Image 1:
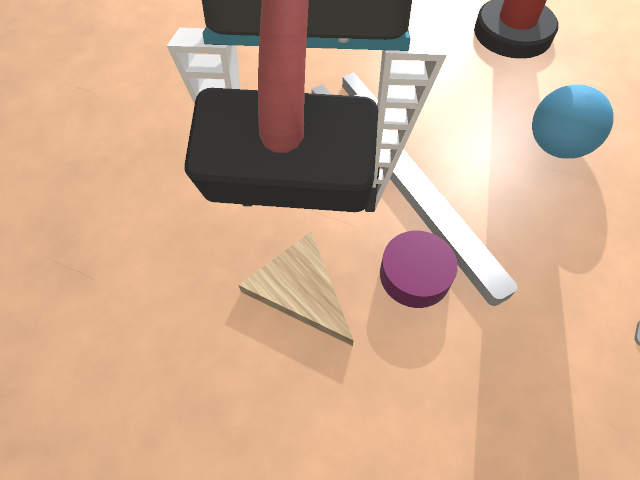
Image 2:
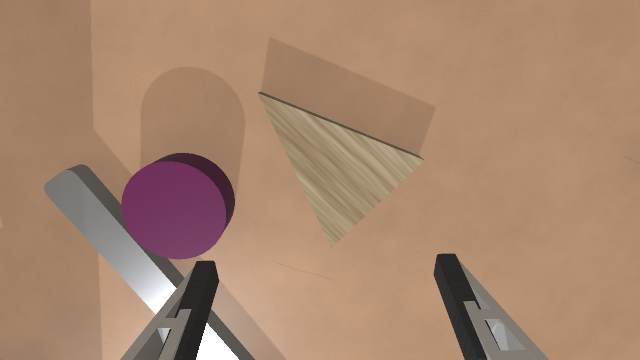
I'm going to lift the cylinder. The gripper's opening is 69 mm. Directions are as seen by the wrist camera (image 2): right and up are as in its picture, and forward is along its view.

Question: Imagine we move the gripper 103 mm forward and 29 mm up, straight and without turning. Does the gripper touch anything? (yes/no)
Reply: yes

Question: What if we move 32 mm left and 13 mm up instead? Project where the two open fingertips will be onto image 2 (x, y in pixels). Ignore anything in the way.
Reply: (117, 228) and (334, 221)

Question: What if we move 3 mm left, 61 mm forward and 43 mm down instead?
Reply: (246, 330) and (389, 326)
